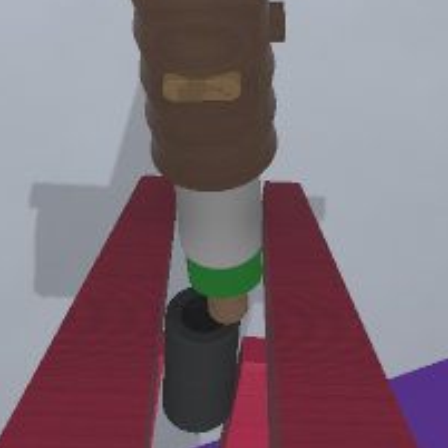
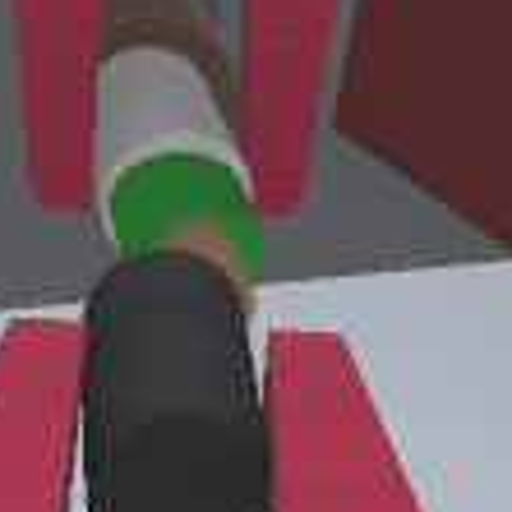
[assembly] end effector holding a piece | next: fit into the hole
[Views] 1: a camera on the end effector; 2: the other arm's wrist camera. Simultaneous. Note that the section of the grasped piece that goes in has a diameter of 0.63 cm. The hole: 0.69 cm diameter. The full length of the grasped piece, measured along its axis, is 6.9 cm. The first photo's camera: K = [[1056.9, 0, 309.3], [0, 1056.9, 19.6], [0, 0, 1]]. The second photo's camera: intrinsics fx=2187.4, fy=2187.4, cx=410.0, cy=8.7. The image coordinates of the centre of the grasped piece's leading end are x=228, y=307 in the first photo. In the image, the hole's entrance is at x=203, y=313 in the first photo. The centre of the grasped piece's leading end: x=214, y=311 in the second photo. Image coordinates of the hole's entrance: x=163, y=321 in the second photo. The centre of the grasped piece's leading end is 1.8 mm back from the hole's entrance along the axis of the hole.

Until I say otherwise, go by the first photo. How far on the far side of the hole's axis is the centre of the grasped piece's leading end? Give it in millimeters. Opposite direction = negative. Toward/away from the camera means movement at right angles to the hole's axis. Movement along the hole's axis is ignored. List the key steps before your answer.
The first photo: tip at x=228, y=307, hole at x=203, y=313
The second photo: tip at x=214, y=311, hole at x=163, y=321
Let g be the gap along the axis, d the offset away from the first photo's camera, and s the offset to the right in the first photo
s ≈ 3.8 mm
In the first photo it looks 1.1 mm out along the axis: 0.61 g + 0.79 d - 0.01 s = 1.1
In the second photo it looks 0.3 mm out along the axis: 0.44 g - 0.89 d - 0.11 s = 0.3
Solving: g = 1.8 mm, d = 0.1 mm
So: 0.1

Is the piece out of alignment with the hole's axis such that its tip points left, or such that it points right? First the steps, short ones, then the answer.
Tip at x=228, y=307
50 mm back along its center line: x=207, y=72
If it were straight, that would be at x=250, y=57
The difference has a component of 40.9 px left
At about 7.96 px/mm, that's 40.9 / 7.96 = 5.1 mm
Its back end leans asin(5.1 / 50) = 6° that way, so its tip points right
So: right

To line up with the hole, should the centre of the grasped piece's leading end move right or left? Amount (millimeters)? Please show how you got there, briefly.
Tip at x=228, y=307, hole at x=203, y=313
Gap along the axis ≈ 1.8 mm
Pushed straight in, it lands at x=227, y=314
Its miss has a component of 24.6 px right
Scale that way ≈ 6.42 px/mm
Offset = 24.6 / 6.42 = 3.8 mm
So: 3.8 mm left

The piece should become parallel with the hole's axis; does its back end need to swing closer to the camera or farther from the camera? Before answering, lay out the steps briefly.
If it were straight, the piece would be seen about 38° from end-on
It's seen about 35° from end-on
Its back end leans 38 - 35 = 3° closer to the camera, so its tip points farther from the camera
So: farther

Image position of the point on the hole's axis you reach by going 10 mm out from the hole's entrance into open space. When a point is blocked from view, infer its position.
x=206, y=271

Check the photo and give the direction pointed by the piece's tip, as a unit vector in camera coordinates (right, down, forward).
[0.00, 0.76, 0.65]

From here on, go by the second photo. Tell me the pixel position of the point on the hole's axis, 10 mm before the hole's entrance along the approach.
x=157, y=263

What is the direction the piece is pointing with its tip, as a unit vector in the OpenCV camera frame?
[0.25, 0.37, -0.90]

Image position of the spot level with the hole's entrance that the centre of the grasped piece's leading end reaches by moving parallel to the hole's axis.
x=216, y=322
